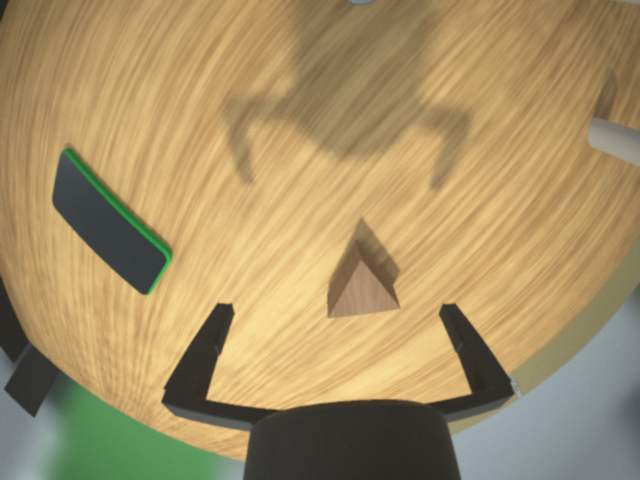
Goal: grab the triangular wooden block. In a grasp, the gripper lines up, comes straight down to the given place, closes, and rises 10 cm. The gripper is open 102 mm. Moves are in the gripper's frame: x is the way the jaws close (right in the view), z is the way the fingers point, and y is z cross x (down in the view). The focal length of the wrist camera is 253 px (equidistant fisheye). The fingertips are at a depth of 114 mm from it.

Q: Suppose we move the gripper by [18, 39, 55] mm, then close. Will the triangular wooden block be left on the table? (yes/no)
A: no

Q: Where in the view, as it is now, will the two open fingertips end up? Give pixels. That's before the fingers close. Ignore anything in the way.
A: [287, 295] and [421, 294]

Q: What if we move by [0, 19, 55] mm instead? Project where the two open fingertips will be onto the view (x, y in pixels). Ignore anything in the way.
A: [260, 271] and [405, 273]

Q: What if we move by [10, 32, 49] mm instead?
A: [275, 293] and [416, 293]

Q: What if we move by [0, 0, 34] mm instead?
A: [249, 268] and [420, 269]

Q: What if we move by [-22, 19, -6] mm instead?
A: [200, 336] and [394, 343]

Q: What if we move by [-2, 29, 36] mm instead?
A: [253, 301] and [406, 302]

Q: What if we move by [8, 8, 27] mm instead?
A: [261, 286] and [432, 286]

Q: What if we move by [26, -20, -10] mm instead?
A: [279, 293] and [503, 286]
